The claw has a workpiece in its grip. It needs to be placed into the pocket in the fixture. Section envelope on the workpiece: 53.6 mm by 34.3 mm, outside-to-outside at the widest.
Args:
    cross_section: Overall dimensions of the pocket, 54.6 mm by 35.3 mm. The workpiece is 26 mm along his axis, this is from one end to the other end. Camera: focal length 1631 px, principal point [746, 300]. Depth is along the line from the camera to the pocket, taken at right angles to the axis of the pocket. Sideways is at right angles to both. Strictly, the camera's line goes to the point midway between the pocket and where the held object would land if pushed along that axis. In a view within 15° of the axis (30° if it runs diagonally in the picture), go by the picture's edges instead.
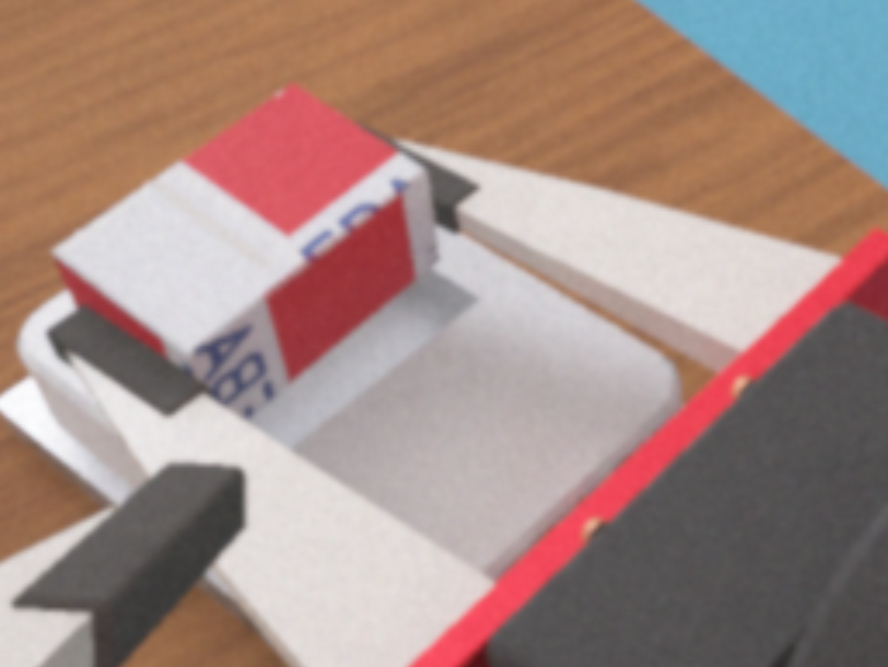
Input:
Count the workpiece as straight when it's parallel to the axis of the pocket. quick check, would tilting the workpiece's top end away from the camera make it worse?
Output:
no
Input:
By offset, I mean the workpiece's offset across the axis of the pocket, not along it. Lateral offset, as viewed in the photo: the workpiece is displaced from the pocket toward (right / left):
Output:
Left
